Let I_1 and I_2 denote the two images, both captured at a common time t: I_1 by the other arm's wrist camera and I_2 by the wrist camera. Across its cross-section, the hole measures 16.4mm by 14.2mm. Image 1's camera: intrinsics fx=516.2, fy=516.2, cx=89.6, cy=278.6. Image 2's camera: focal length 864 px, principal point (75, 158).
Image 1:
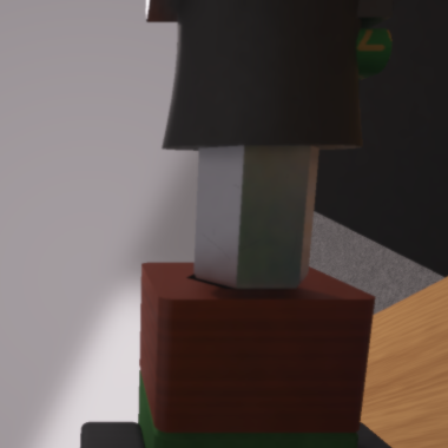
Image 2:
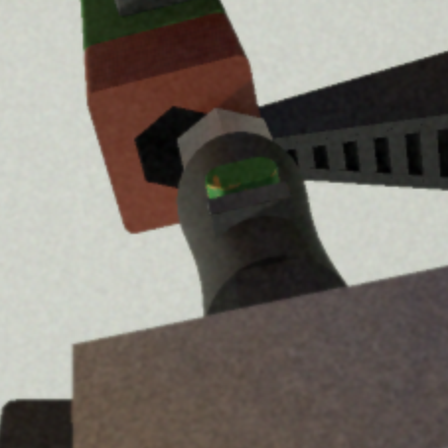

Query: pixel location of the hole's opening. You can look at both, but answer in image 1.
(241, 277)
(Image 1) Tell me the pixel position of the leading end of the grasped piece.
(250, 277)
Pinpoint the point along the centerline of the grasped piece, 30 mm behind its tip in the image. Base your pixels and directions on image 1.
(266, 40)
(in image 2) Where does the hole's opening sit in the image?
(183, 150)
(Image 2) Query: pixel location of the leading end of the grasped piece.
(224, 148)
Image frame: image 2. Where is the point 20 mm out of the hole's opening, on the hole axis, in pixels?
(201, 221)
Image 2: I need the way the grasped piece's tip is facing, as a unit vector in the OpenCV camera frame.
[-0.01, -0.51, 0.86]
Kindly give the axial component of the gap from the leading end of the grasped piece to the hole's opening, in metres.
0.0013 m
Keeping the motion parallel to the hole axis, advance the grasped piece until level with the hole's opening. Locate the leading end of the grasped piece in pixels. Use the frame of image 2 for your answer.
(222, 143)
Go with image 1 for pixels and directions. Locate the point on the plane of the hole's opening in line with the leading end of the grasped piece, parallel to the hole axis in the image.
(250, 287)
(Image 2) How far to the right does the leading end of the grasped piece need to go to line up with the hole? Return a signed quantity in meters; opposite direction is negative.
-0.0061
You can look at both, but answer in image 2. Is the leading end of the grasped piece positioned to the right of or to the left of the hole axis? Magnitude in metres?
Right, 0.0061 m
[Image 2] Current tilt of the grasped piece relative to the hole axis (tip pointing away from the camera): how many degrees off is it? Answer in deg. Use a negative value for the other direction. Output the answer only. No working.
0
